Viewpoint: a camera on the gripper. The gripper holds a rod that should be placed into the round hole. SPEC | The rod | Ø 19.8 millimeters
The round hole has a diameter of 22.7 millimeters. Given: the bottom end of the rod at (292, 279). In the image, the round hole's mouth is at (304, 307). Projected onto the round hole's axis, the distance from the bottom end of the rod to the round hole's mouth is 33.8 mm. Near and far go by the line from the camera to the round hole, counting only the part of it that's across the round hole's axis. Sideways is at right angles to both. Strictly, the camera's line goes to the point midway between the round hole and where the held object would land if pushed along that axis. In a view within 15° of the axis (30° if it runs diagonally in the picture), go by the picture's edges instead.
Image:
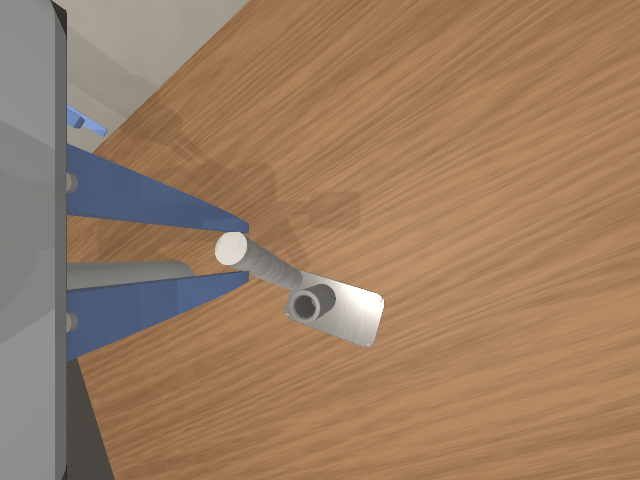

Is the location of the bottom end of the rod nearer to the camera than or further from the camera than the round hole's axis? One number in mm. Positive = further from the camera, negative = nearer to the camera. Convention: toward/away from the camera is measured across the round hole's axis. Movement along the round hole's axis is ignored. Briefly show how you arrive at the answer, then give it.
Leading end at (292, 279), round hole at (304, 307)
Gap along the axis ≈ 33.8 mm
Pushed straight in, it lands at (306, 276)
Its miss has a component of 12.2 px nearer to the camera
Scale that way ≈ 0.9 px/mm
Offset = 12.2 / 0.9 = 13.6 mm
Answer: -13.6
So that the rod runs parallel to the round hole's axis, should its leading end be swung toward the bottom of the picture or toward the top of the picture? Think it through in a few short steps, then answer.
Leading end at (292, 279)
50 mm back along its center line: (268, 267)
If it were straight, that would be at (262, 285)
The difference has a component of 15.1 px toward the top of the picture
At about 1.37 px/mm, that's 15.1 / 1.37 = 11.0 mm
Its rear end leans asin(11.0 / 50) = 13° that way, so its leading end points toward the bottom of the picture
Answer: Up
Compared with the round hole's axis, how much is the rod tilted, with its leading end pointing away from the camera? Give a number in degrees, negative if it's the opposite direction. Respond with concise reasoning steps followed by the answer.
Leading end at (292, 279)
50 mm back along its center line: (268, 267)
If it were straight, that would be at (262, 285)
The difference has a component of 10.5 px nearer to the camera
At about 1.21 px/mm, that's 10.5 / 1.21 = 8.7 mm
Its rear end leans asin(8.7 / 50) = 10° that way, so its leading end points further from the camera
Answer: 10
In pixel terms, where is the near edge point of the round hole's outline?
(313, 303)
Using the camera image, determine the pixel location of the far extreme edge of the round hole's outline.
(294, 310)
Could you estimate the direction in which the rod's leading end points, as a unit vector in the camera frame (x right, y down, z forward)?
[0.24, 0.27, 0.93]
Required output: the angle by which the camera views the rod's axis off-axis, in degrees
22 degrees
